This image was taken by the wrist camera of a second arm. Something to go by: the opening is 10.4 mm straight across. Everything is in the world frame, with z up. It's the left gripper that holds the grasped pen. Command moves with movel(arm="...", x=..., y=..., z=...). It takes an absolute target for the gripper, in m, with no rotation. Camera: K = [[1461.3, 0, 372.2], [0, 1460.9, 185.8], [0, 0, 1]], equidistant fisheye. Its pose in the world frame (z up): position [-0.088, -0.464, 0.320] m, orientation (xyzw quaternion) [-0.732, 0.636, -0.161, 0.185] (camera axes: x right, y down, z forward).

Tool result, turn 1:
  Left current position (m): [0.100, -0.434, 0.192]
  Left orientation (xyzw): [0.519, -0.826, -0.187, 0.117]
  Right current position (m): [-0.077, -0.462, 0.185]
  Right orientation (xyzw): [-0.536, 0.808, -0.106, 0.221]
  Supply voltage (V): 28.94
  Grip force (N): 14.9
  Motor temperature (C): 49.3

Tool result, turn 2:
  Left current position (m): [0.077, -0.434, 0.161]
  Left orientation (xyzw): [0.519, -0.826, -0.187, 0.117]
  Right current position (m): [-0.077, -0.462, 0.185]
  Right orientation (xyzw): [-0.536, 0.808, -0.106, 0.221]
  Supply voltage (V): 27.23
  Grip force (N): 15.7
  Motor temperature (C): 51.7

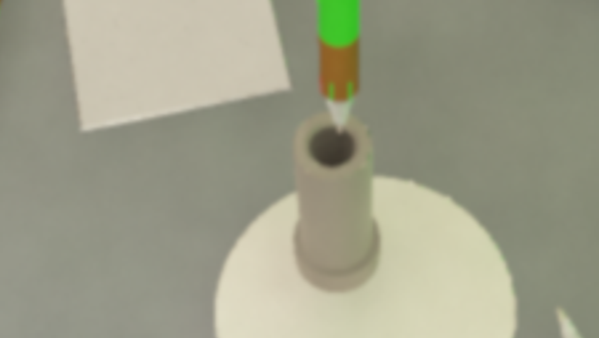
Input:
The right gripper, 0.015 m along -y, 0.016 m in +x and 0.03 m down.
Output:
movel(arm="right", x=-0.061, y=-0.477, z=0.155)

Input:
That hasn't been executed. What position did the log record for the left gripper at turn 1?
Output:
[0.100, -0.434, 0.192]
